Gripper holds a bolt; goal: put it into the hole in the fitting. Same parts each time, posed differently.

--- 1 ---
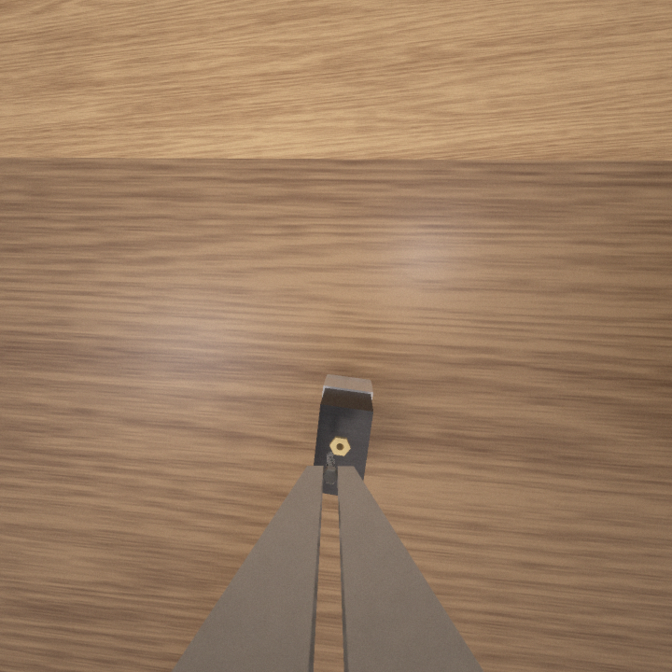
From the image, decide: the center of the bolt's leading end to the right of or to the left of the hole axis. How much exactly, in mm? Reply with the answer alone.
Left, 3.5 mm
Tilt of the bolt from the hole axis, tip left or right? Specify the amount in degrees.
Left, 4°
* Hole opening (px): (340, 446)
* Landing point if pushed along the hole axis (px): (332, 444)
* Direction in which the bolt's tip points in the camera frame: [0.00, 0.02, 1.00]
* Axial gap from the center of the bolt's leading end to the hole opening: 7.6 mm

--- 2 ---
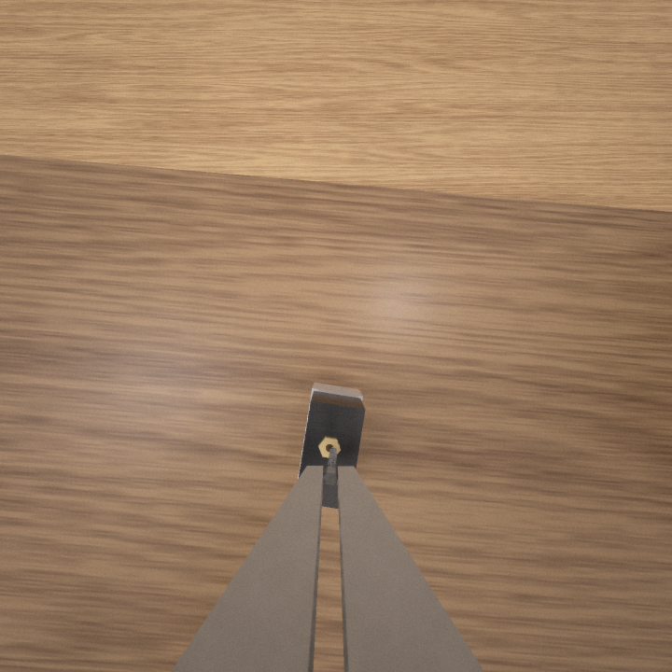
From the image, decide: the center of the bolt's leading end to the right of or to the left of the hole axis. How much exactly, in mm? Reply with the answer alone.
Right, 1.5 mm
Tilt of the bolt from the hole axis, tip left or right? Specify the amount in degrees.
Right, 4°
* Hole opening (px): (329, 448)
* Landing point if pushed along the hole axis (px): (333, 449)
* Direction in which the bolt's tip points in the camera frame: [0.08, -0.12, 0.99]
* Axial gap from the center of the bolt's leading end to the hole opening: 0.7 mm

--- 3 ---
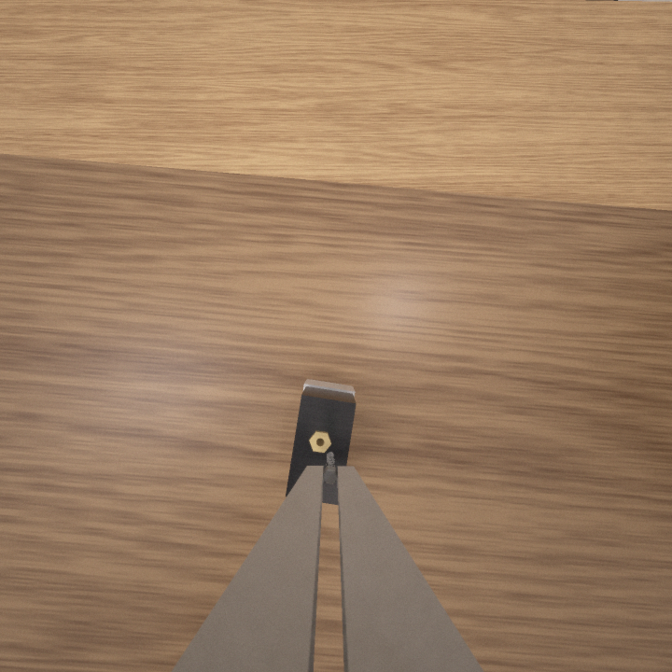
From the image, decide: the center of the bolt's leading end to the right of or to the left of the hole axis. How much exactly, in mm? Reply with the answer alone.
Right, 4.3 mm
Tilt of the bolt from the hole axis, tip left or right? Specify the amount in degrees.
0°
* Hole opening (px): (320, 442)
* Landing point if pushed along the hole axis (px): (330, 455)
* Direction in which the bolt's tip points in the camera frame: [0.00, 0.02, 1.00]
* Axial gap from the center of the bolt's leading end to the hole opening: 0.2 mm

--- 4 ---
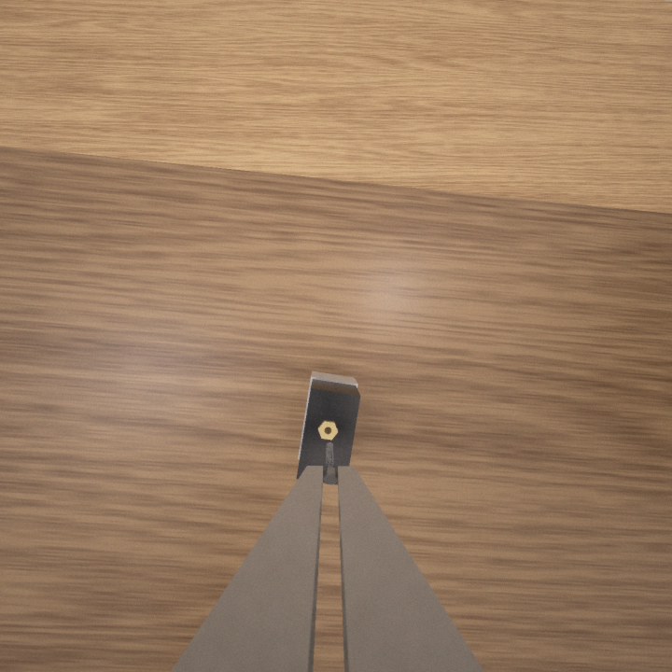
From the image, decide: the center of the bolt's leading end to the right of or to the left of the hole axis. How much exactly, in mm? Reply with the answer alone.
Right, 0.6 mm
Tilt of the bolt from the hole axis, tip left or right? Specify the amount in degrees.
Right, 1°
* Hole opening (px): (328, 430)
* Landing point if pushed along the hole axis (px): (329, 433)
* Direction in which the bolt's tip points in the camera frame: [-0.01, -0.28, 0.96]
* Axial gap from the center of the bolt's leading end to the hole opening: 12.1 mm

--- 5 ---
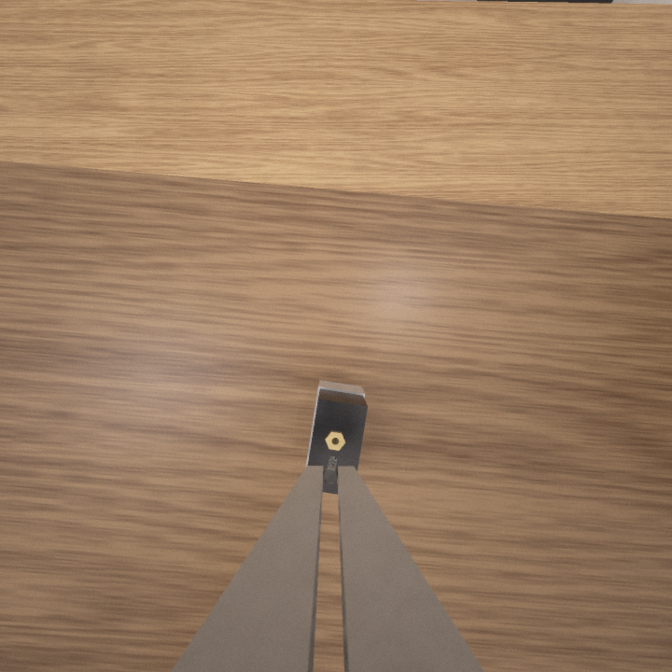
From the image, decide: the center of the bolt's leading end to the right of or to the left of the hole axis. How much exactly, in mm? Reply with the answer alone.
Left, 1.1 mm
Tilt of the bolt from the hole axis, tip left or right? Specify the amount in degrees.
Right, 3°
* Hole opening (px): (335, 441)
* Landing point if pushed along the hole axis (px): (332, 446)
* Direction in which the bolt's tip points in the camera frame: [0.06, 0.14, 0.99]
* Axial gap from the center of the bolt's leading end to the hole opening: 12.5 mm

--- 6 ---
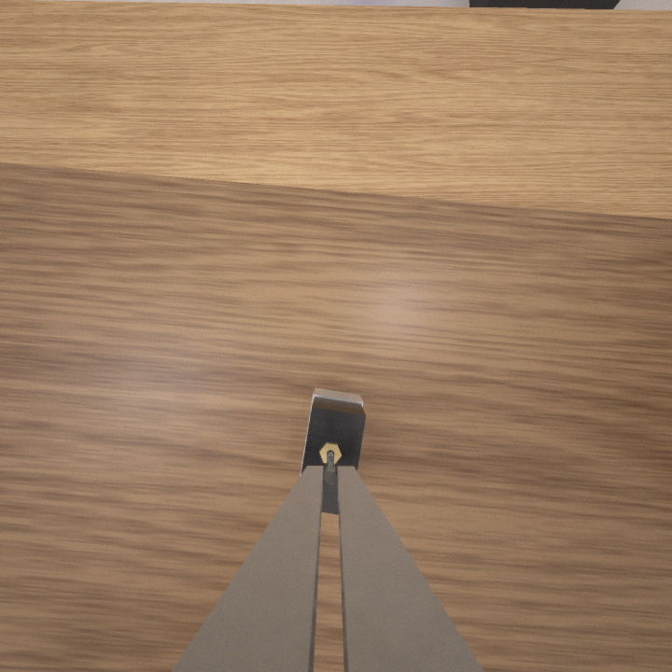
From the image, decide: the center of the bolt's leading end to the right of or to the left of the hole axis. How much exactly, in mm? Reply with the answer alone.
0.0 mm
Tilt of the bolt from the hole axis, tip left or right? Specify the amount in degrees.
0°
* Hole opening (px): (330, 454)
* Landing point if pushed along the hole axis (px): (330, 454)
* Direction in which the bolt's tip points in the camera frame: [0.00, 0.02, 1.00]
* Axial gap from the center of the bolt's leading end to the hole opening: 1.2 mm
